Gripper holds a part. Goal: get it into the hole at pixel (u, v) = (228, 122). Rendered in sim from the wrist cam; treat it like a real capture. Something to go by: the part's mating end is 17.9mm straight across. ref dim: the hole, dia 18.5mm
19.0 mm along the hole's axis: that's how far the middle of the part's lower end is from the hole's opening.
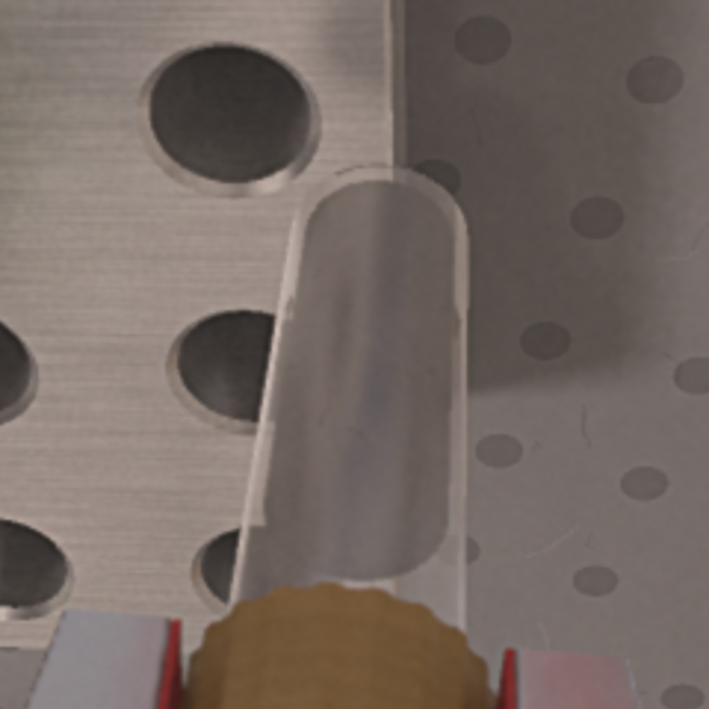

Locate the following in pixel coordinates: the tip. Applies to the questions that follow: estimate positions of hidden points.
(379, 233)
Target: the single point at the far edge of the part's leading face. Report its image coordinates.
(369, 297)
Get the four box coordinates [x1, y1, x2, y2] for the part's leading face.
[301, 167, 458, 297]
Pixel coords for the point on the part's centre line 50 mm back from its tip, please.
(348, 587)
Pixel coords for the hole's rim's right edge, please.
(310, 132)
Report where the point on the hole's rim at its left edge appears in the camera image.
(147, 112)
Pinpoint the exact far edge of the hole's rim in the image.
(222, 189)
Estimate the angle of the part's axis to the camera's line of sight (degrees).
33°
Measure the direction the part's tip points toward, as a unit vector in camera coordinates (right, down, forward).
[0.13, -0.53, 0.84]
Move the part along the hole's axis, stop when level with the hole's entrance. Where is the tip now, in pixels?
(385, 131)
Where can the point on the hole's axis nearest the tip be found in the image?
(209, 222)
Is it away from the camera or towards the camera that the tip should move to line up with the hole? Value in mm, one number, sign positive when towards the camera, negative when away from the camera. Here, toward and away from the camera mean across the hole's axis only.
-1.3
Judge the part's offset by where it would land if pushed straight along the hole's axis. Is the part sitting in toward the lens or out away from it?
in
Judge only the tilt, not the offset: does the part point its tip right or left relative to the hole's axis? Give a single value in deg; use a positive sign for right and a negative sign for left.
1
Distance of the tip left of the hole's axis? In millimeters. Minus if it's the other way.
-17.5
